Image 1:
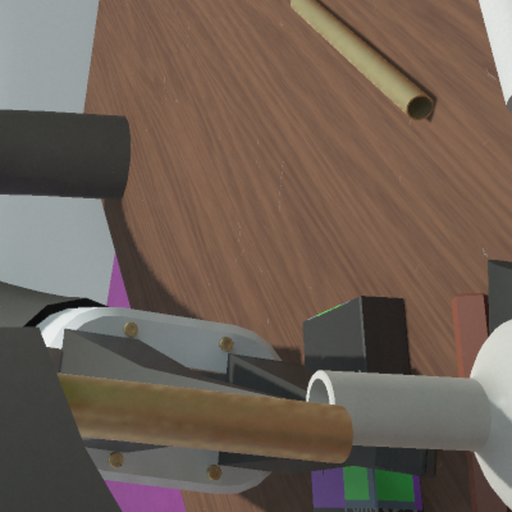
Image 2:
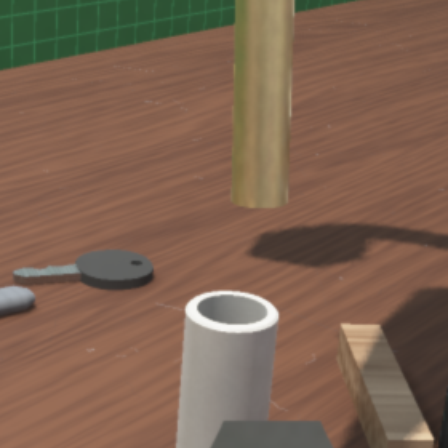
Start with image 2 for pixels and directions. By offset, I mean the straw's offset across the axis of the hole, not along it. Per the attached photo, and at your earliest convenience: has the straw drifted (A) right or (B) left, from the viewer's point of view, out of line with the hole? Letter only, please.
A
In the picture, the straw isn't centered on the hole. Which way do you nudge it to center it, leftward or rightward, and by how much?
Leftward, 3 mm
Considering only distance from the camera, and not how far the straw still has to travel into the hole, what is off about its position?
It is too far from the camera
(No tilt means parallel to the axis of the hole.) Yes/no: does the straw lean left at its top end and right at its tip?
yes
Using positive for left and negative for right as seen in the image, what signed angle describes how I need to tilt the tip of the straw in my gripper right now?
4°
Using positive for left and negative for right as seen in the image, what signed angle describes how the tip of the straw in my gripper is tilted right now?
-4°
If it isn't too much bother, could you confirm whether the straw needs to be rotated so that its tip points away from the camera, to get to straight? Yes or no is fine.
Yes
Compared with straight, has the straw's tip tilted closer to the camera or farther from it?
Closer to the camera.
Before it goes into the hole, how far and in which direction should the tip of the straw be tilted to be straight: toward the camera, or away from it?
6° away from the camera
